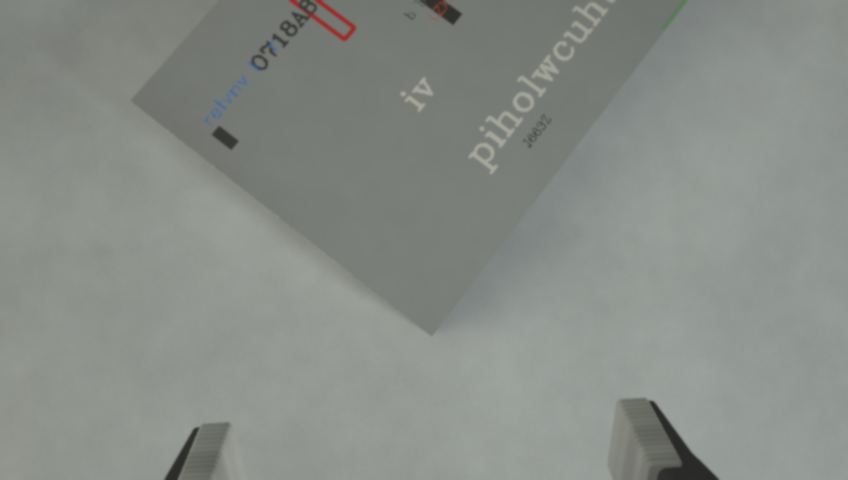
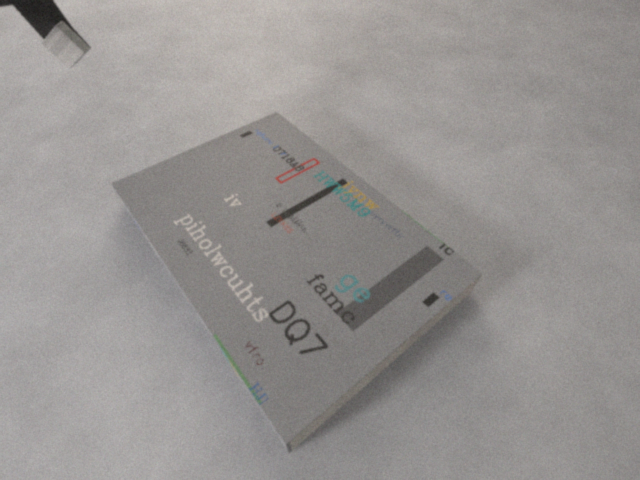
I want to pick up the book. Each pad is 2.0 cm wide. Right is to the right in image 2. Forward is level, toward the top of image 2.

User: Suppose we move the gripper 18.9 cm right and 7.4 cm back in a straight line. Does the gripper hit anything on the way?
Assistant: No.
